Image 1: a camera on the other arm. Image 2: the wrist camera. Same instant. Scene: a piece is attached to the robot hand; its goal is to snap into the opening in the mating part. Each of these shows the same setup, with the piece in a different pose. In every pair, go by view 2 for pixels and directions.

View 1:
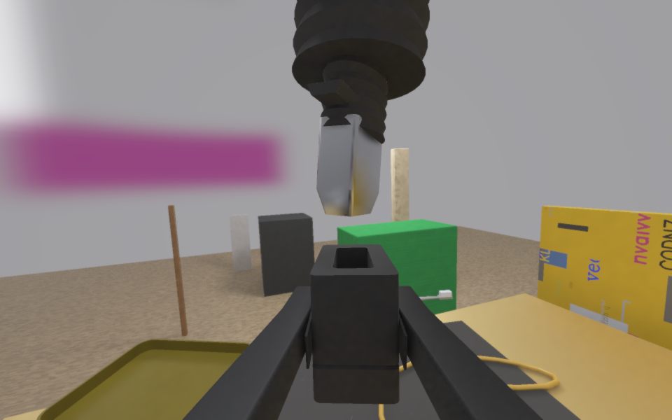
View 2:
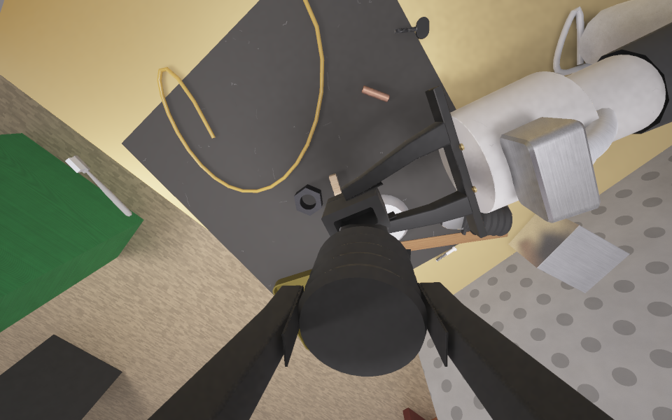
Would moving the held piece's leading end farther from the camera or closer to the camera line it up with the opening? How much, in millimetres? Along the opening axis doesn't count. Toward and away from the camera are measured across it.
farther, 1.5 mm

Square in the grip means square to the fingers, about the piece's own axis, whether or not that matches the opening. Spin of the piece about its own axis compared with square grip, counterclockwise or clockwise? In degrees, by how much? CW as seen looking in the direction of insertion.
0°

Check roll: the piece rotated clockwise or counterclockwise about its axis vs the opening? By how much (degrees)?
clockwise, 22°
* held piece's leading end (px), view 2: (364, 231)

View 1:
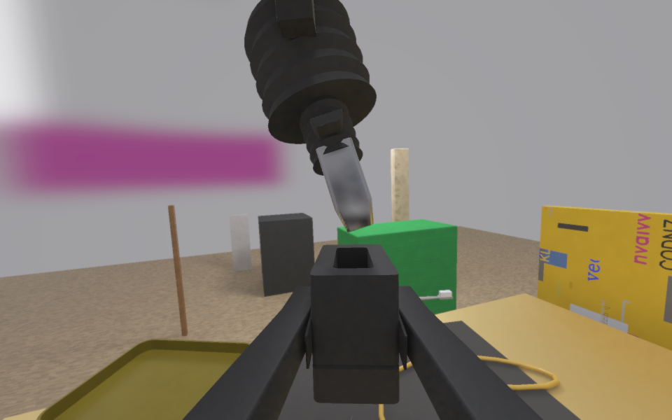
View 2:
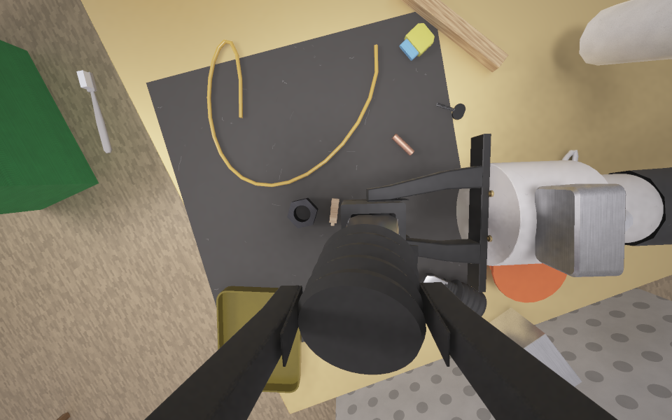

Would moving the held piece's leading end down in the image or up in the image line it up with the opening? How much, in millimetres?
down, 3.0 mm

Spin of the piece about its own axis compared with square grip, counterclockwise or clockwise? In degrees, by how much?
counterclockwise, 1°

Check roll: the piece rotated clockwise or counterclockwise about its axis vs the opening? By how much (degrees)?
counterclockwise, 1°
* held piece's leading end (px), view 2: (374, 221)

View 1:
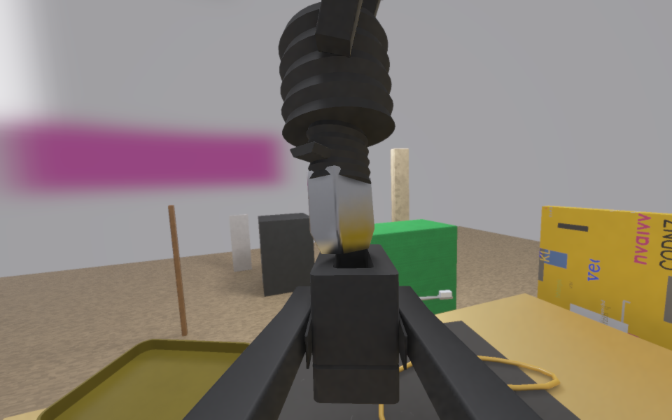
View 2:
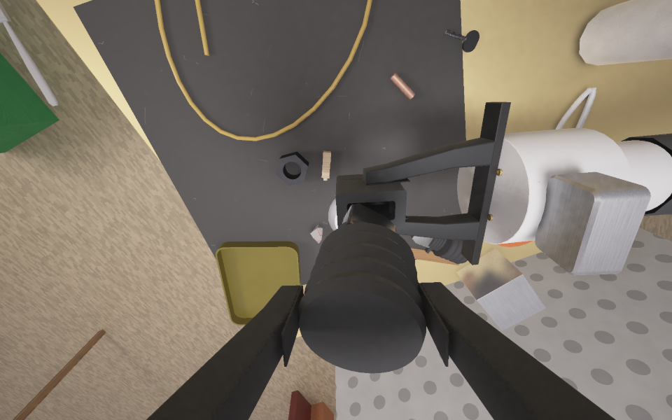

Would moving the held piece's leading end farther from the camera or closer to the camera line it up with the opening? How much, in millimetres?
closer, 2.1 mm

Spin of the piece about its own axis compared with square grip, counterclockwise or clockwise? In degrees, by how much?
clockwise, 29°

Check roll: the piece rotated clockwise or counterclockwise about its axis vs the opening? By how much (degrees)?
clockwise, 30°
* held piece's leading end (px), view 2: (369, 216)

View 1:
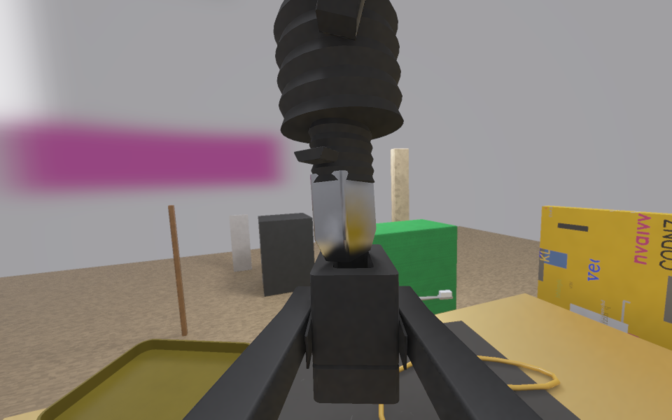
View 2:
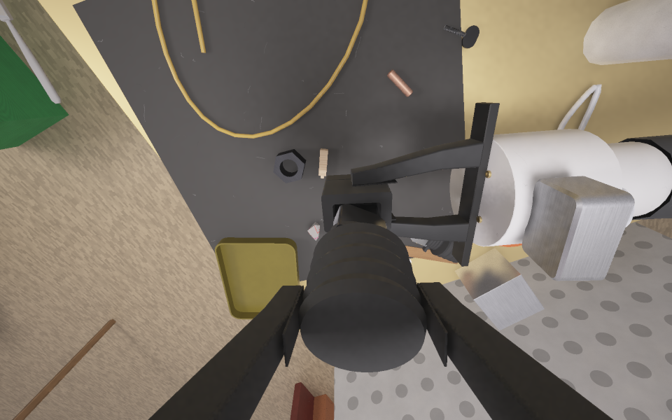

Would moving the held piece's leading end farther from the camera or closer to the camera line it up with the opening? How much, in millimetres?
closer, 1.2 mm

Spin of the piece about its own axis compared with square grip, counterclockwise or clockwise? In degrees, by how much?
clockwise, 25°

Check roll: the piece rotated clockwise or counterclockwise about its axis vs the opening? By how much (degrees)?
clockwise, 25°
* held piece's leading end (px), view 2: (359, 215)

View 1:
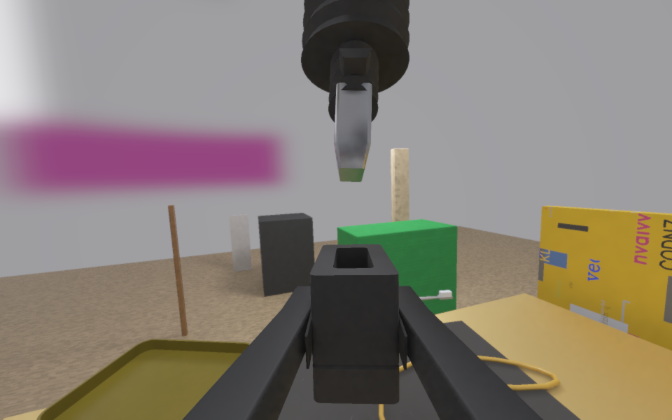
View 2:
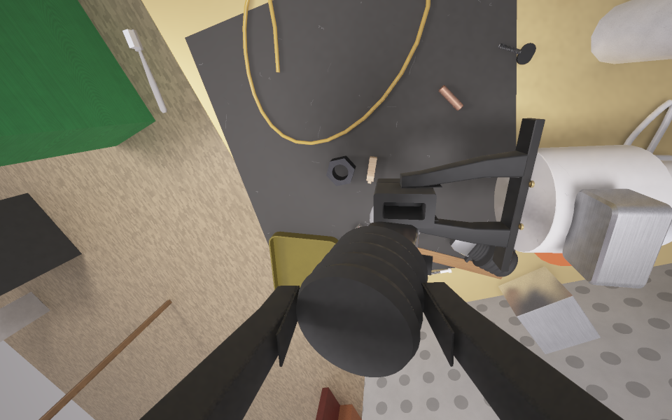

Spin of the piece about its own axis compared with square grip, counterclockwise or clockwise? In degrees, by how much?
clockwise, 1°

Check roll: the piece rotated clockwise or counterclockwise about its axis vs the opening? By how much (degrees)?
0°
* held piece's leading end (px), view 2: (394, 229)
